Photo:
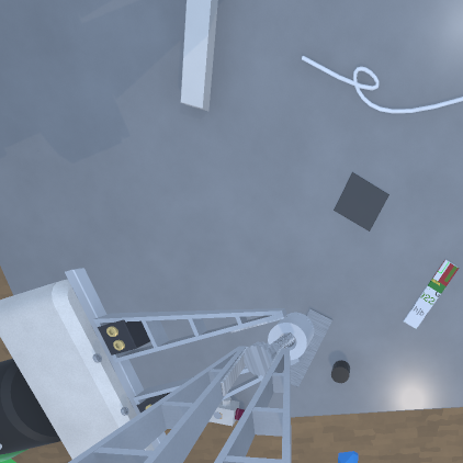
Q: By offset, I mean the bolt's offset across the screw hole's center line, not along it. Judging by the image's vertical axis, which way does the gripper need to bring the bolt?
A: Down
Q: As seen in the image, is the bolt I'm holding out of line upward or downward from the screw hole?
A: upward
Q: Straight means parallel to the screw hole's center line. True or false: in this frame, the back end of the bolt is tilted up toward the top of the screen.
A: False
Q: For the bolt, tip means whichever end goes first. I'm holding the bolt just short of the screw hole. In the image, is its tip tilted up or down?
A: Up
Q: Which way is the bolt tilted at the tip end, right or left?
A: Right
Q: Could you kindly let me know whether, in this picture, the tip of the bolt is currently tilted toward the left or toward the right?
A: The tip is tilted toward the right.
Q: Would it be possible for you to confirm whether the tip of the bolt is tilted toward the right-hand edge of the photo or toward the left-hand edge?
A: It is tilted toward the right-hand edge.
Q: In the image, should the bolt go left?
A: Yes
